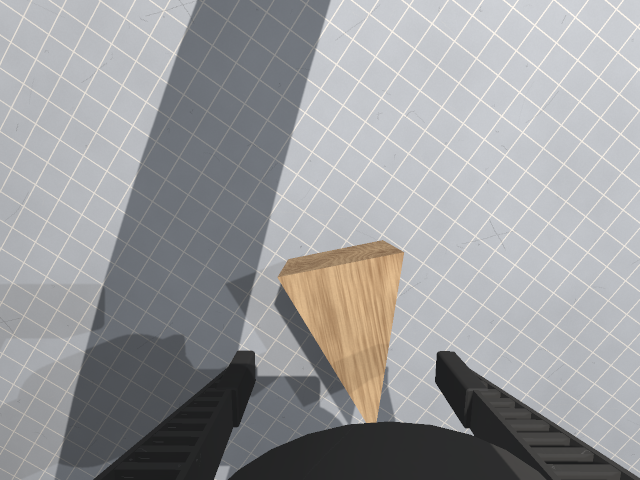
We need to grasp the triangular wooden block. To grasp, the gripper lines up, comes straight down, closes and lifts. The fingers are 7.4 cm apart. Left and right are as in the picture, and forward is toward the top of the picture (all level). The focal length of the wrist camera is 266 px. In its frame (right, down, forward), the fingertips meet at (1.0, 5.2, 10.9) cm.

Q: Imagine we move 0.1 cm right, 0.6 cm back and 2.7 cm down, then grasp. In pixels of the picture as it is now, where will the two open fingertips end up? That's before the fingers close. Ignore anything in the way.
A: (270, 345) and (413, 345)

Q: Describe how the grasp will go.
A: It's held firmly, and lifts cleanly.

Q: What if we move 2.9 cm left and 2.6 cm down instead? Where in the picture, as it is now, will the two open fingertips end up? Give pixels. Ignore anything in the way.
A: (211, 335) and (357, 336)

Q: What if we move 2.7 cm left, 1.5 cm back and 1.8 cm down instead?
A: (209, 373) and (361, 374)

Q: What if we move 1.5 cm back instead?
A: (256, 399) and (433, 400)

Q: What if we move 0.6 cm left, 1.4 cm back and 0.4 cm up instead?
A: (239, 403) and (422, 404)

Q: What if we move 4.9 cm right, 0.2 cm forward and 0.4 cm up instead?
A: (376, 367) and (563, 368)

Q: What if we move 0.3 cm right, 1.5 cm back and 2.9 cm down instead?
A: (275, 359) and (416, 360)

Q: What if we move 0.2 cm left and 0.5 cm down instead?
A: (252, 359) and (425, 360)

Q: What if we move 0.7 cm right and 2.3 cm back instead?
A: (274, 417) and (449, 417)
